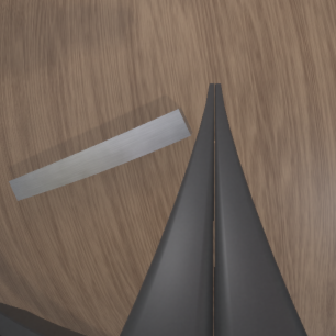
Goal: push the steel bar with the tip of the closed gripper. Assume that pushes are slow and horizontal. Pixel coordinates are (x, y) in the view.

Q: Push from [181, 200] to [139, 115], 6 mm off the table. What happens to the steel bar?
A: It slides, and turns counterclockwise by about 15° (seen from above).
